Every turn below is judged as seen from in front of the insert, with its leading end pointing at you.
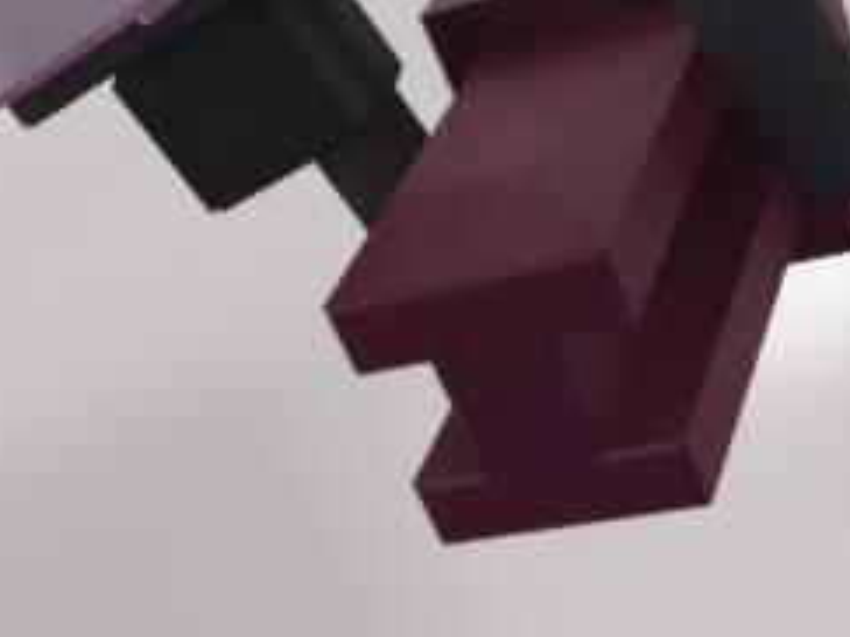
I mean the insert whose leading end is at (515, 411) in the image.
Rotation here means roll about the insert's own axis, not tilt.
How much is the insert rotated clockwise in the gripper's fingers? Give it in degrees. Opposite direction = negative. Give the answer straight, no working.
+13
